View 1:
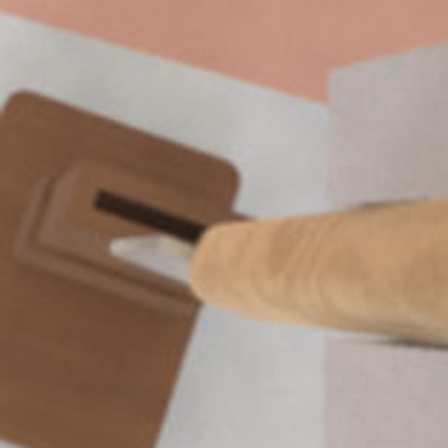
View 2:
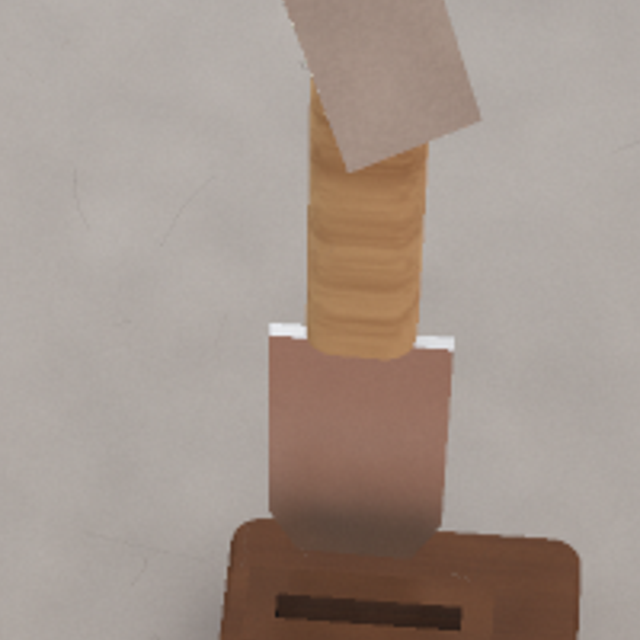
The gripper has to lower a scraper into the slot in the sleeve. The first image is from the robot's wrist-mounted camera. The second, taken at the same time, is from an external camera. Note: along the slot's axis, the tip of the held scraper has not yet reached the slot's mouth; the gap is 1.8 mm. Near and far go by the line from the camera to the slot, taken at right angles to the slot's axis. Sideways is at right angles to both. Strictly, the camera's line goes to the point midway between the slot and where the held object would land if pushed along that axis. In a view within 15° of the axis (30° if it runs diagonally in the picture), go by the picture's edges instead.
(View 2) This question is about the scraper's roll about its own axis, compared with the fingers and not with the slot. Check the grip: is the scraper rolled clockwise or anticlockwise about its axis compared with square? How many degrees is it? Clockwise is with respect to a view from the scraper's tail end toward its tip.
clockwise, 20°

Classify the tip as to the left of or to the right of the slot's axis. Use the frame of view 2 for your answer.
left

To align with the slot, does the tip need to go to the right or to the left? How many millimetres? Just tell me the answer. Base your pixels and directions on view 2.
right, 2.3 mm

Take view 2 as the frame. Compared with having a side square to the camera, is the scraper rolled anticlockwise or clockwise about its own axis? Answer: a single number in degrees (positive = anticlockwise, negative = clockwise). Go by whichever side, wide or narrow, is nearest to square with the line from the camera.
-4

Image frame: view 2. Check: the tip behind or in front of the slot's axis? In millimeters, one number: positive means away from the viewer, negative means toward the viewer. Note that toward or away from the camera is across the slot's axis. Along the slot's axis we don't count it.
+8.9

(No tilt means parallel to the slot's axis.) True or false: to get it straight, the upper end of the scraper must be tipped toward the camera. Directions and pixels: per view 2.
True
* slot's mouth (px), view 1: (162, 221)
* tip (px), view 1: (164, 271)
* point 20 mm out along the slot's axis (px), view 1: (196, 204)
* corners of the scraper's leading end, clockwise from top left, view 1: (123, 252), (206, 284), (204, 289), (121, 258)
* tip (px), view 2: (354, 551)
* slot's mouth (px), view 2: (368, 612)
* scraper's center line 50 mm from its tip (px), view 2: (363, 291)
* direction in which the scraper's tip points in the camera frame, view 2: [0.01, 0.63, 0.78]
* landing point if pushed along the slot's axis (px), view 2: (354, 558)
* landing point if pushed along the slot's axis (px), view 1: (161, 272)

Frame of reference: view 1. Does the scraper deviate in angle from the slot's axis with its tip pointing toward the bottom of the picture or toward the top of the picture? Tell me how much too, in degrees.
up, 5°
